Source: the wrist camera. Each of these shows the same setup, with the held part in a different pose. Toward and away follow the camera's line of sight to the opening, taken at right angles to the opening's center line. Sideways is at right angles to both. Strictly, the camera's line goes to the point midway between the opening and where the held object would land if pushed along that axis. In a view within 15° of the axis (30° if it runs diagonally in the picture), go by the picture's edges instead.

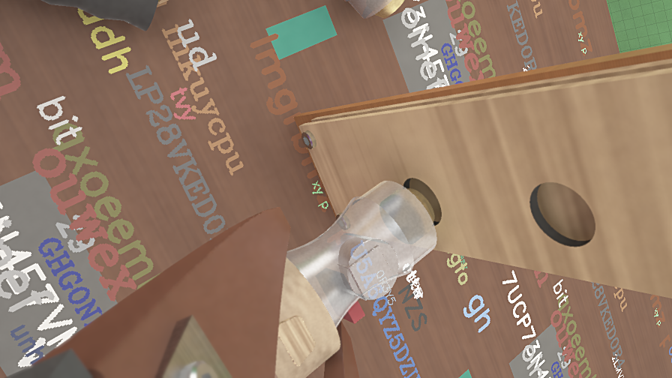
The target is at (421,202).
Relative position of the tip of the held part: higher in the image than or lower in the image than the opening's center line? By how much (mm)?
Lower, 1 mm

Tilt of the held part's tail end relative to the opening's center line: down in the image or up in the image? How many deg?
Down, 3.8°

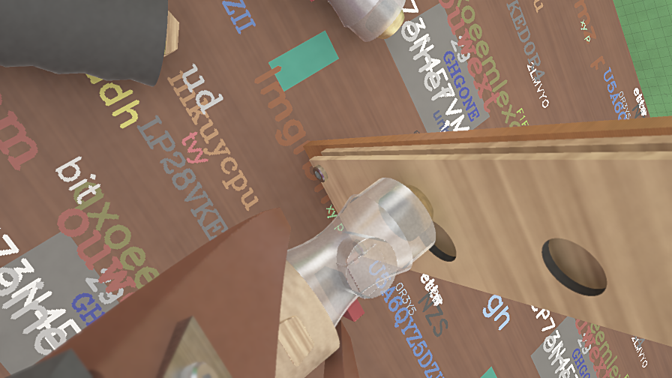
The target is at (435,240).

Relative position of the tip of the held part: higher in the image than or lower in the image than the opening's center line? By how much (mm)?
Higher, 12 mm

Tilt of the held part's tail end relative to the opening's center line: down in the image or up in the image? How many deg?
0.0°

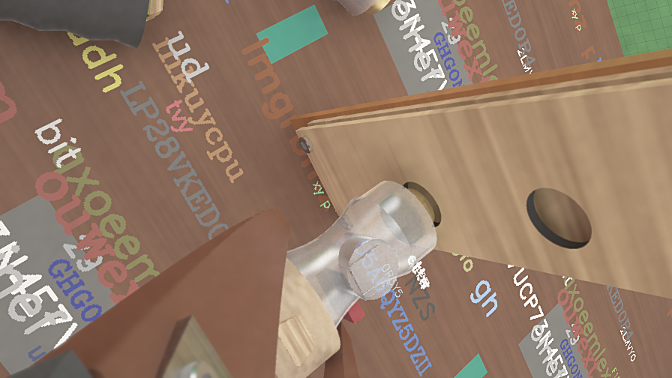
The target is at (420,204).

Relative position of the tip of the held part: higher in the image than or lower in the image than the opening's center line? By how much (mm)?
0 mm

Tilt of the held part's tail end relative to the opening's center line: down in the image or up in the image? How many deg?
0.0°

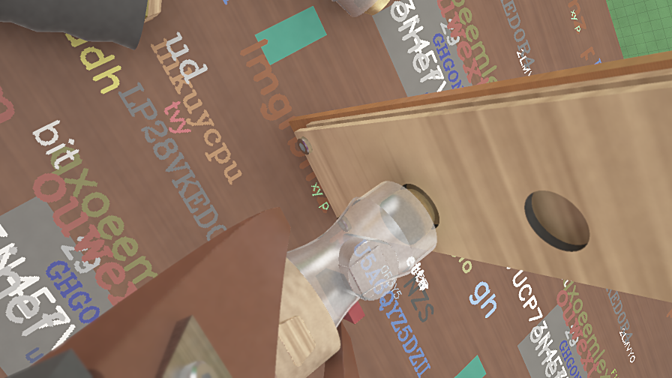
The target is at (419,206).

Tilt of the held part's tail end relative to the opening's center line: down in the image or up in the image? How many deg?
0.0°

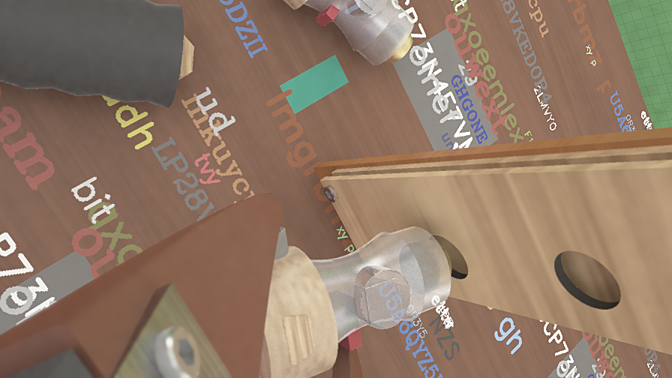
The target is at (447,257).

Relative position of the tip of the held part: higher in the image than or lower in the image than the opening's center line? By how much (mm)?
Higher, 1 mm

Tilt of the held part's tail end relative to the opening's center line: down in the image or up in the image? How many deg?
Up, 16.3°

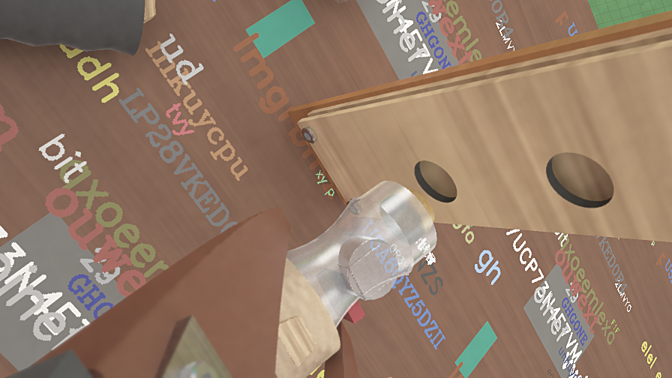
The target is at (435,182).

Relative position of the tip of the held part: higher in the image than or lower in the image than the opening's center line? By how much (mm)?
Lower, 2 mm

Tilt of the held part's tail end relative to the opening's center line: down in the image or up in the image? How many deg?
Up, 6.7°

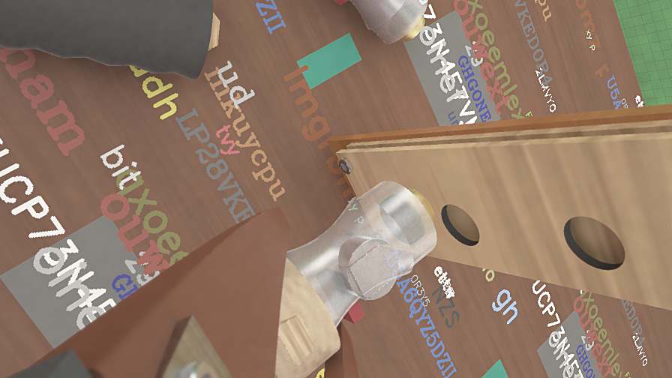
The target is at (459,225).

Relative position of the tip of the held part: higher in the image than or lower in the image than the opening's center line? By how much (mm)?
Higher, 13 mm

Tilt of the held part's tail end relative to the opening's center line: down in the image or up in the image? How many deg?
0.0°
